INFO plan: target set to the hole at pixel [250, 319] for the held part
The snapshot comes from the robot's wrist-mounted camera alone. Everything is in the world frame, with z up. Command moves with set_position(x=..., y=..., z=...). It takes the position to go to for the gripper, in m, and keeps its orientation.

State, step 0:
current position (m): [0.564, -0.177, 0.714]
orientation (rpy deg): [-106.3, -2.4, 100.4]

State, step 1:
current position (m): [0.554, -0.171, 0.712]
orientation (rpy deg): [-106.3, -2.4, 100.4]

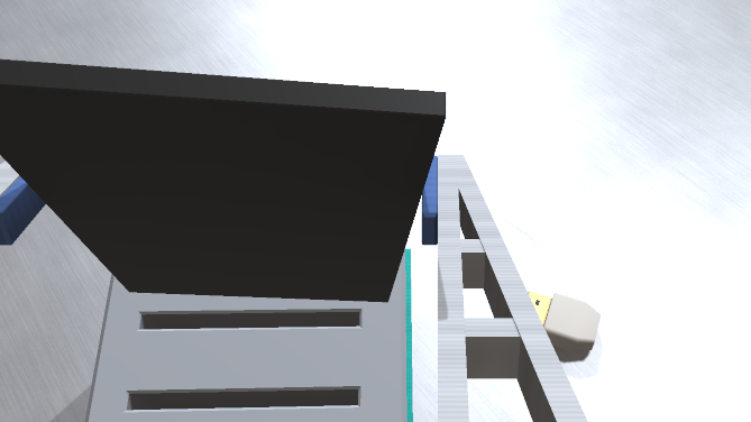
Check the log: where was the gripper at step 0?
[0.564, -0.177, 0.714]
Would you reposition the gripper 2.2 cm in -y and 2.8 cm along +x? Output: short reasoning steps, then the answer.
Now at [0.554, -0.171, 0.712]
Move by [0.028, -0.022, 0.000]
x: 0.554 + 0.028 = 0.582
y: -0.171 - 0.022 = -0.193
z: 0.712 + 0.000 = 0.712
Final answer: set_position(x=0.582, y=-0.193, z=0.712)
